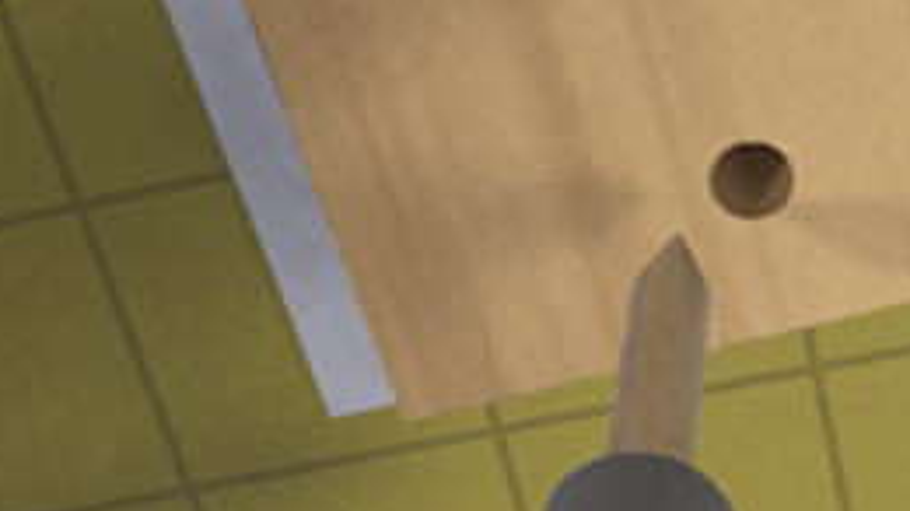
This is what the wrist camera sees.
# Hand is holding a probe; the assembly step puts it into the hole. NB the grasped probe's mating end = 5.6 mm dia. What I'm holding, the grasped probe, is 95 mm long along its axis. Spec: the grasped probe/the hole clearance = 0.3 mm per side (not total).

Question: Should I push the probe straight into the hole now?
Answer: Not yet. Swing the probe's tail end 4 degrees right, pivoting on its tip. Shift the probe 5.3 mm right. Then slide it straight in.
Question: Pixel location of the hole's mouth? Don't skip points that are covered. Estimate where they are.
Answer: (751, 180)
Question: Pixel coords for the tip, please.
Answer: (678, 238)
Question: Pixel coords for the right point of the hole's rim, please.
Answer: (794, 179)
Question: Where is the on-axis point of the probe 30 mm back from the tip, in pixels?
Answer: (648, 474)
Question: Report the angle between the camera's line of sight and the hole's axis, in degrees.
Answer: 27 degrees
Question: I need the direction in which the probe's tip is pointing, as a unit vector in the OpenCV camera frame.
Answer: [0.07, -0.68, 0.73]
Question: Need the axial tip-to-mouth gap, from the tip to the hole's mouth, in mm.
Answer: 7.5 mm
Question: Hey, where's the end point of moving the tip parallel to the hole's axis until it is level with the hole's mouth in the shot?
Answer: (678, 187)
